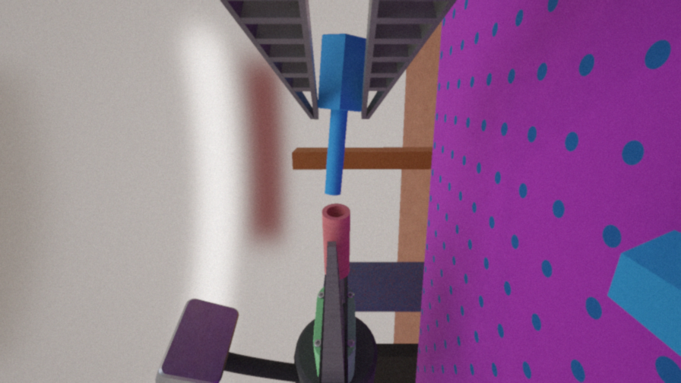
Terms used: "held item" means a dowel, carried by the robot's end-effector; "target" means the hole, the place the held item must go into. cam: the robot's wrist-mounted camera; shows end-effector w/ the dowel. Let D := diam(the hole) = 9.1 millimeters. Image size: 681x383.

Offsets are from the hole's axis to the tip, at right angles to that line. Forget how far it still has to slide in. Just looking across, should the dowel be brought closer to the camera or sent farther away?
closer
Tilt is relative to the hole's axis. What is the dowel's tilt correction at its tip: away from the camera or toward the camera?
The tip needs 18° away from the camera.
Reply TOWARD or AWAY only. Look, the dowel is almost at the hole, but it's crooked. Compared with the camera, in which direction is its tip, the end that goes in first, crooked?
TOWARD
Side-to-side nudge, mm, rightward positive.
1.5 mm
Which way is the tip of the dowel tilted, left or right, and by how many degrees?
Left, 5 degrees
